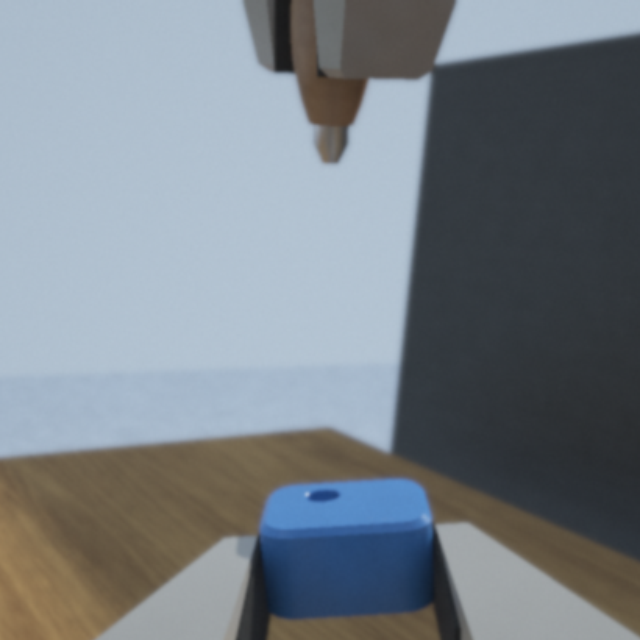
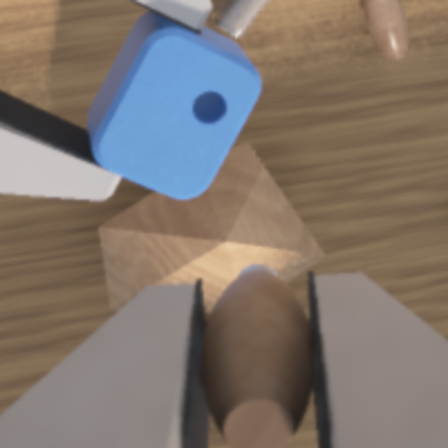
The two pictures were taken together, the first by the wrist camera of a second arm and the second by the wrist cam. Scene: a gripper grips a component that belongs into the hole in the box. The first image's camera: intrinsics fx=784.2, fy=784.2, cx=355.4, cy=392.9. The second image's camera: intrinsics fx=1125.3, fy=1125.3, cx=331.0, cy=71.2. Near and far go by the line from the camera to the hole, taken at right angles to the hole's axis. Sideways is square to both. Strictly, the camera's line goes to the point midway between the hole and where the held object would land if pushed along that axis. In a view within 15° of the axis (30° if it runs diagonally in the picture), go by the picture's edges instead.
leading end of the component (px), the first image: (330, 162)
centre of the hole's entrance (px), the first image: (323, 495)
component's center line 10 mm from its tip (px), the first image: (331, 99)
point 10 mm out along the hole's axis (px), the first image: (319, 443)
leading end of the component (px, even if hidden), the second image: (257, 273)
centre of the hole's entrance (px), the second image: (209, 107)
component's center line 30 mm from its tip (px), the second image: (258, 397)
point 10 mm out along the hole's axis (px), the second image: (219, 125)
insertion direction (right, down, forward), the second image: [-0.27, -0.28, 0.92]
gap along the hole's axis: 59.0 mm
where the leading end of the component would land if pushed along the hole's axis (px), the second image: (190, 130)
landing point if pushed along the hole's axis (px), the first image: (351, 495)

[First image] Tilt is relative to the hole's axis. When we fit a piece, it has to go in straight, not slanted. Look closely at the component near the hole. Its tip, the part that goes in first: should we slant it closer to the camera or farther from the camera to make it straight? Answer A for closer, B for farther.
A

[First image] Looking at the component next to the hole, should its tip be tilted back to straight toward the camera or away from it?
Its tip should be tilted back toward the camera.

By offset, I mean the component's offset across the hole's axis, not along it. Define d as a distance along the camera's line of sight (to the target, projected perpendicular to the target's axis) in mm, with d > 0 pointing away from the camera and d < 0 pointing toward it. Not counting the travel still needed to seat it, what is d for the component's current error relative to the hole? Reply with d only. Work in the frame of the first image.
-1.3
